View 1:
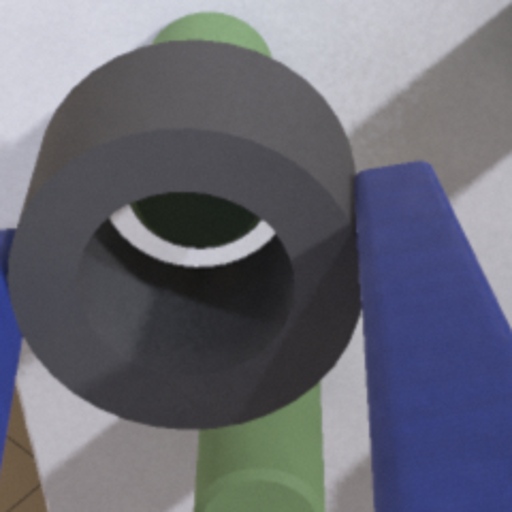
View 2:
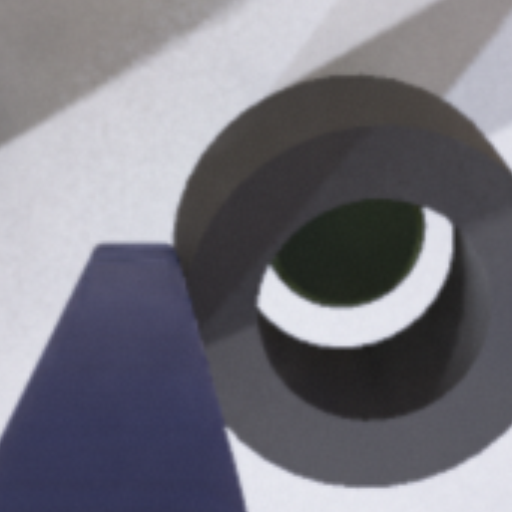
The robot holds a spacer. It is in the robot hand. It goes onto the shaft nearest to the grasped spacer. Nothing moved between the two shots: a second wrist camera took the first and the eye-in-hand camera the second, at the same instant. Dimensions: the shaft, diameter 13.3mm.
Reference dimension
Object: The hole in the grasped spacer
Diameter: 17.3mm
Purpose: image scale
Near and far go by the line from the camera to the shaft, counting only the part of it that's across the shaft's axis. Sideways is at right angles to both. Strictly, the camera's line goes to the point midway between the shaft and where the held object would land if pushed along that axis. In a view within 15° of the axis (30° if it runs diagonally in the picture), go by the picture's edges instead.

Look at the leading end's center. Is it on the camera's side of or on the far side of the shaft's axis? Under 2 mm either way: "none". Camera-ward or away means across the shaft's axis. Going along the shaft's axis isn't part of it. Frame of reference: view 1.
none
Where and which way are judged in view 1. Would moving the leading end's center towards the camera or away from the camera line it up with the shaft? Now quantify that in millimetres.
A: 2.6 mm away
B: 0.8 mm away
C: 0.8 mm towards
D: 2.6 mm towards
B
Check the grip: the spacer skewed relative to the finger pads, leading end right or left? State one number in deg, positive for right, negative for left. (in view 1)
0
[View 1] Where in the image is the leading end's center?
(196, 183)
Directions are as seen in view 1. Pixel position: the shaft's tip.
(199, 190)
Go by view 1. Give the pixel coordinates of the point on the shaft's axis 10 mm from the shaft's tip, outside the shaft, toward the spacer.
(193, 250)
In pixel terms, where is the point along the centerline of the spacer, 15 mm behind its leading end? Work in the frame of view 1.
(187, 275)
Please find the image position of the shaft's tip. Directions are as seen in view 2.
(345, 234)
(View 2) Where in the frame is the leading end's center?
(345, 245)
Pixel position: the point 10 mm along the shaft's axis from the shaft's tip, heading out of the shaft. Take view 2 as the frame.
(361, 272)
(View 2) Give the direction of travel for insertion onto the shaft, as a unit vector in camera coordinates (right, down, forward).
[0.00, -0.31, 0.95]
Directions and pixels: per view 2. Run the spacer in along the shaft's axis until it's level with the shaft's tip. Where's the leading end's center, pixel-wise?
(345, 244)
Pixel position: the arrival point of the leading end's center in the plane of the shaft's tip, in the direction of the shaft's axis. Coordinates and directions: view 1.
(196, 182)
